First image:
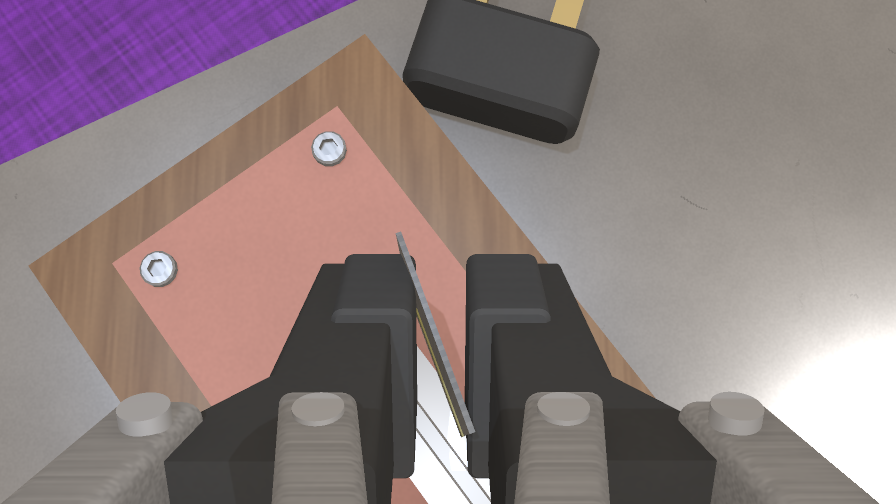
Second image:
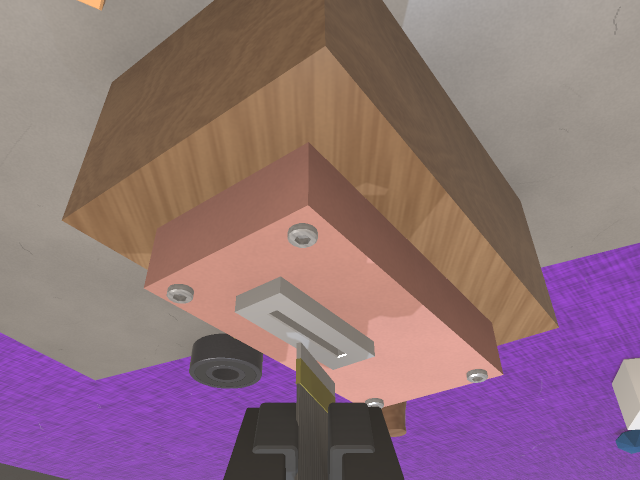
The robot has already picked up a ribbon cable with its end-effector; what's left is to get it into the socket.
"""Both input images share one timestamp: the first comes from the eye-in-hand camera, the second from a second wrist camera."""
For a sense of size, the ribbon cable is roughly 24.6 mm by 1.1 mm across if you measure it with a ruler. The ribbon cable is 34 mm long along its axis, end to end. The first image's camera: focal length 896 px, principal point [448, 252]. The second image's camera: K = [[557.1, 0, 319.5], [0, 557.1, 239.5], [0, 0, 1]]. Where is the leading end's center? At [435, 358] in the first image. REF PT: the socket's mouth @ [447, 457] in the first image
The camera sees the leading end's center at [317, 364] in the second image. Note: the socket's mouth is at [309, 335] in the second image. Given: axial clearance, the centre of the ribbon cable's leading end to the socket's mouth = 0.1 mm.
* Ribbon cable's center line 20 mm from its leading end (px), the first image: [435, 343]
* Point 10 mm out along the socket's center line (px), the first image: [448, 458]
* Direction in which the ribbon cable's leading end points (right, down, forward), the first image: [-0.01, 0.21, 0.98]
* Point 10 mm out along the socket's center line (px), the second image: [309, 376]
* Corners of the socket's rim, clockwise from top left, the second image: [268, 314], [276, 311], [345, 354], [337, 357]
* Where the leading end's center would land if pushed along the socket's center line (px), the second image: [317, 363]
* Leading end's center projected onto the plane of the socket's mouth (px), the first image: [435, 358]

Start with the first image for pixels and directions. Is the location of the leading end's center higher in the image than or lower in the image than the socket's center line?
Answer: Higher

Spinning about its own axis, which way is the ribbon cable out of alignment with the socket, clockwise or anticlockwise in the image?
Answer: It's out clockwise.

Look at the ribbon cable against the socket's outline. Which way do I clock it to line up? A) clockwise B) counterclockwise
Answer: B

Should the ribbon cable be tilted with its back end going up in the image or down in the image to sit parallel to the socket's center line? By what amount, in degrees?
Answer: 0°

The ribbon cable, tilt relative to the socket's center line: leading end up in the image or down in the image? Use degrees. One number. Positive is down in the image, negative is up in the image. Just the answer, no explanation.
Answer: 0

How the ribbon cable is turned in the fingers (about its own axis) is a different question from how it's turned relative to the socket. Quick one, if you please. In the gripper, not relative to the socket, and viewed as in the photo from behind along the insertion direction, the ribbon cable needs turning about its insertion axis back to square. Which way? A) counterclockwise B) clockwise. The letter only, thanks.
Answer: B

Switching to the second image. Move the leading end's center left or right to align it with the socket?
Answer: Left
